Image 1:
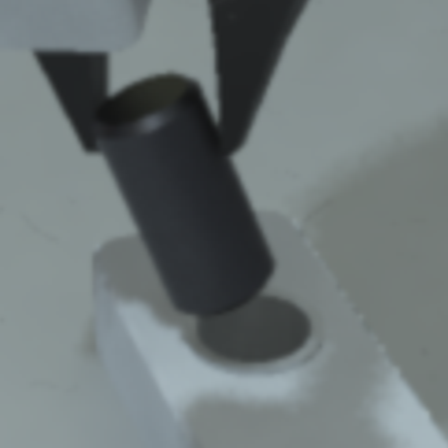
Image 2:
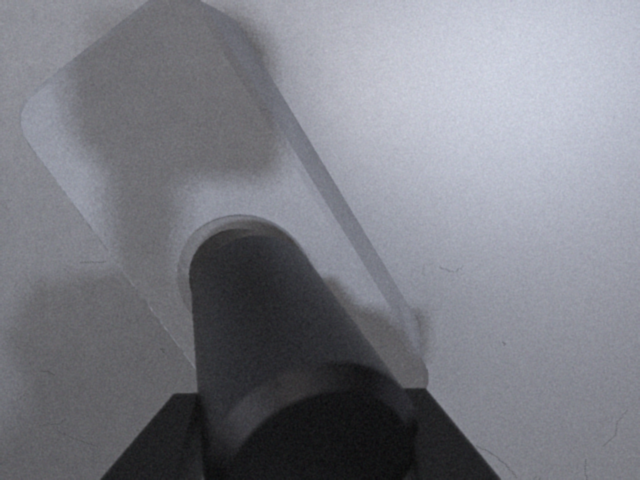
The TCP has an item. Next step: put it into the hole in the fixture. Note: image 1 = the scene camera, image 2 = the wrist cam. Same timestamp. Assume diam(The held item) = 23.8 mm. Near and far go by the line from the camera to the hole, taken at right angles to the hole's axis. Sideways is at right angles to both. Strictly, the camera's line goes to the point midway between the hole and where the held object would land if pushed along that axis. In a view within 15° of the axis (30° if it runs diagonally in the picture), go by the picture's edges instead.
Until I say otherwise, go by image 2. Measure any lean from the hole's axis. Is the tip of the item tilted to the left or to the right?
The tip is tilted to the left.

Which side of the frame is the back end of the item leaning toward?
Right

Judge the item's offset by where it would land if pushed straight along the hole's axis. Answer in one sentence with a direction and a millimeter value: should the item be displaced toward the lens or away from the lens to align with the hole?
It should be displaced 5.8 mm away from the lens.

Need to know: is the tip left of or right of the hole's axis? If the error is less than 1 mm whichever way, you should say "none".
Right

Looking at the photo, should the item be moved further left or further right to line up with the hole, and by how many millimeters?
Further left, 2.8 mm
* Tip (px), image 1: (226, 288)
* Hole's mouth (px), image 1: (254, 327)
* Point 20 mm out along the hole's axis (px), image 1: (254, 250)
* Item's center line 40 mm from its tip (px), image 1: (154, 127)
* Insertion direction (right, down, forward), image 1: [-0.02, 0.79, 0.61]
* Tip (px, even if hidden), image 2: (254, 290)
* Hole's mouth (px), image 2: (243, 282)
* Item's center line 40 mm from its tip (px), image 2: (306, 429)
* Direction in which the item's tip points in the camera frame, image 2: [-0.28, -0.30, 0.91]
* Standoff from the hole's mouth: 11.9 mm
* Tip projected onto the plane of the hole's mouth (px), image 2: (267, 268)
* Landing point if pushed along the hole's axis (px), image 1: (226, 334)

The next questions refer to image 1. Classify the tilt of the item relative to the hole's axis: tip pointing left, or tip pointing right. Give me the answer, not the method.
Right

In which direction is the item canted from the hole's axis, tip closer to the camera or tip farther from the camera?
Closer
